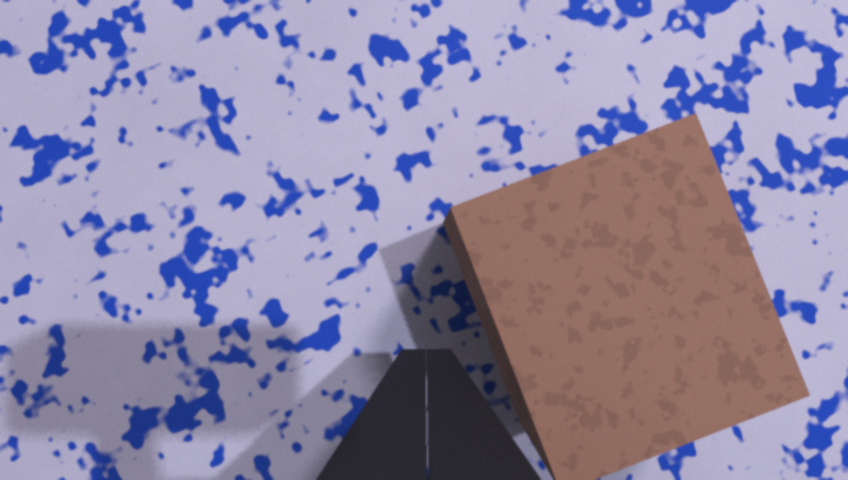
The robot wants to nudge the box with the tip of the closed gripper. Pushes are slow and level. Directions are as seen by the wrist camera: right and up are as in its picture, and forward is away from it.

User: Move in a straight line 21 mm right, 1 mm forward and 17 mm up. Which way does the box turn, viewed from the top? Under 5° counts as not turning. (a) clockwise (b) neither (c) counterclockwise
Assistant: a

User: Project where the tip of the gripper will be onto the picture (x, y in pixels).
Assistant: (520, 288)

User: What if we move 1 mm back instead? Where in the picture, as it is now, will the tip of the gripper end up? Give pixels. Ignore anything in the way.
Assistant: (426, 366)

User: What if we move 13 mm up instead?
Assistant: (426, 305)

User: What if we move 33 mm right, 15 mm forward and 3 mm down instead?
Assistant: (557, 362)

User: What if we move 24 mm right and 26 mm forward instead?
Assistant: (515, 343)

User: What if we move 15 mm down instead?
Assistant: (426, 433)

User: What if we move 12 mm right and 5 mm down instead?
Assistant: (480, 387)
